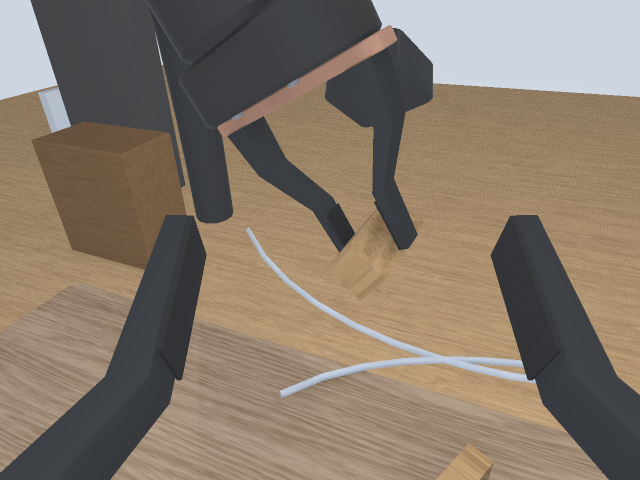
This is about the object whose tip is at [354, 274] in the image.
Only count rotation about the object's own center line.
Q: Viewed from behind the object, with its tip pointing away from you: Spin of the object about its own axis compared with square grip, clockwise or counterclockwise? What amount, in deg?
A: 27° clockwise
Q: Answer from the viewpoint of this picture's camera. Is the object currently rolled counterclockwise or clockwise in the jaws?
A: counterclockwise
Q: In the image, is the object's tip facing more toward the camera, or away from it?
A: toward
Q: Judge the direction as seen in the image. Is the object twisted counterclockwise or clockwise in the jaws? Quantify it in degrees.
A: 27° counterclockwise
